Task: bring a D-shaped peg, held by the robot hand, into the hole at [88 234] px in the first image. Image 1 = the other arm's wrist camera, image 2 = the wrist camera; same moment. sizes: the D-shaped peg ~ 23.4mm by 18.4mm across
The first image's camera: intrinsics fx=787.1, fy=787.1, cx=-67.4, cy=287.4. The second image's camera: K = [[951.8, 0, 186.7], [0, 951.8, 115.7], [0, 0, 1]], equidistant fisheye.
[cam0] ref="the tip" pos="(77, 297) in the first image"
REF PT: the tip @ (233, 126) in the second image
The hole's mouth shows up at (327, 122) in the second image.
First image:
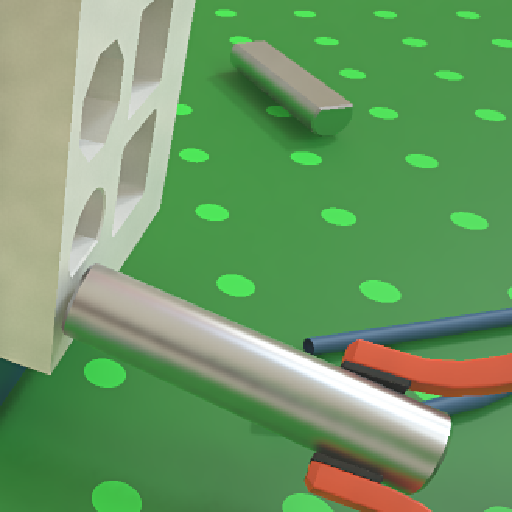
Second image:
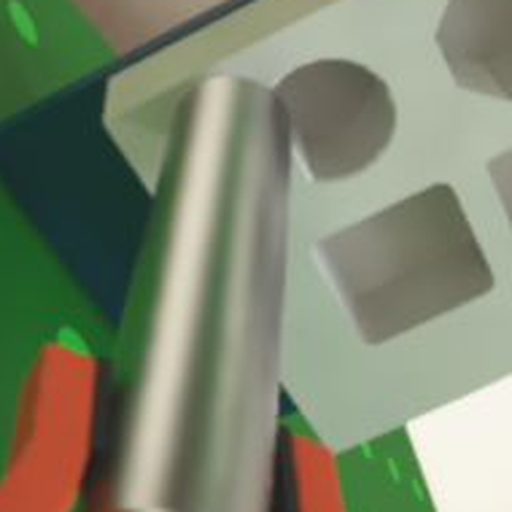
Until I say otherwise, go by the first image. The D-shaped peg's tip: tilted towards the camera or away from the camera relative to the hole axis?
towards
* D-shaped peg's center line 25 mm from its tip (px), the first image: (157, 333)
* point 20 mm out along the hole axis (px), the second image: (343, 172)
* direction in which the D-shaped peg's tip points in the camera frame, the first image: [-0.86, -0.41, 0.31]
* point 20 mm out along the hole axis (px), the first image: (155, 252)
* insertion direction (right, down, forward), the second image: [-0.02, -0.44, 0.90]
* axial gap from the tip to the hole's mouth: 2.0 mm
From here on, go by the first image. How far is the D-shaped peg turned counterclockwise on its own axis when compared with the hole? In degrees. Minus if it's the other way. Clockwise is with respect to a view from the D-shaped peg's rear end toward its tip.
32
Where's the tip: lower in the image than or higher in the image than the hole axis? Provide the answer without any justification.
lower
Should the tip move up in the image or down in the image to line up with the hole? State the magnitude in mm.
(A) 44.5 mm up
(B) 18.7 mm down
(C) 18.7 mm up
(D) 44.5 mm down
C
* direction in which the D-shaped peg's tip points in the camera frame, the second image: [0.12, -0.51, 0.85]
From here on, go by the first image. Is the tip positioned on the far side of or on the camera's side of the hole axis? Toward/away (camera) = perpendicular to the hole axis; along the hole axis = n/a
far side
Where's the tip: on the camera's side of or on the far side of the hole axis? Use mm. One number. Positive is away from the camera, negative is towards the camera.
2.1
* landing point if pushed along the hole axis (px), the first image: (71, 295)
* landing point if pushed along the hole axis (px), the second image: (232, 122)
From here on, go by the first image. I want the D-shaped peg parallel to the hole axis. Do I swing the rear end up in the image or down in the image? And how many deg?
7° up
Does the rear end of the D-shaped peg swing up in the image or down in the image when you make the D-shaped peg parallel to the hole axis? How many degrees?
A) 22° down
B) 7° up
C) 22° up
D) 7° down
B
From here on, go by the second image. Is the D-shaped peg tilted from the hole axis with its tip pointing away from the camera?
no
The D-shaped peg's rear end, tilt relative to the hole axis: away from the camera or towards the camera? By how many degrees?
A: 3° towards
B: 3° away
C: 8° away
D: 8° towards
B
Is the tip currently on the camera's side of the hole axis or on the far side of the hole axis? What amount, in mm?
5.0 mm to the camera's side
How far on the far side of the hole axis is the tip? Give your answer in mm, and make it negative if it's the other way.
-5.0
